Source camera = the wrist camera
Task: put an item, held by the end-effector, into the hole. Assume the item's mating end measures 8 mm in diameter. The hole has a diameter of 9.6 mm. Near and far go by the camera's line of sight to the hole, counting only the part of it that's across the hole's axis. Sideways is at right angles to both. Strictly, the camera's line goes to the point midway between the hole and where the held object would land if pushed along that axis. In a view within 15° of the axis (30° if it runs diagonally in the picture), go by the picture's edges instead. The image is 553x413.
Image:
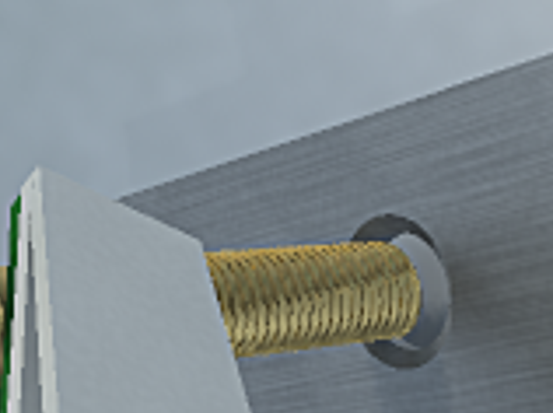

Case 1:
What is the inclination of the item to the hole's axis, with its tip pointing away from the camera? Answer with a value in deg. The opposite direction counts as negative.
-1

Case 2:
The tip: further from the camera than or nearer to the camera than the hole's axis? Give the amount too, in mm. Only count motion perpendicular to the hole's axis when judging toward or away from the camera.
0 mm
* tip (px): [388, 288]
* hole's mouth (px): [395, 290]
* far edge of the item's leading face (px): [357, 289]
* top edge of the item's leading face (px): [382, 242]
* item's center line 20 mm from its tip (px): [232, 303]
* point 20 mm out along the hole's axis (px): [242, 294]

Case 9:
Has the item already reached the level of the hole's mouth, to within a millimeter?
yes
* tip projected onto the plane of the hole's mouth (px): [391, 288]
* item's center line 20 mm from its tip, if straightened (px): [235, 292]
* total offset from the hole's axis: 0 mm
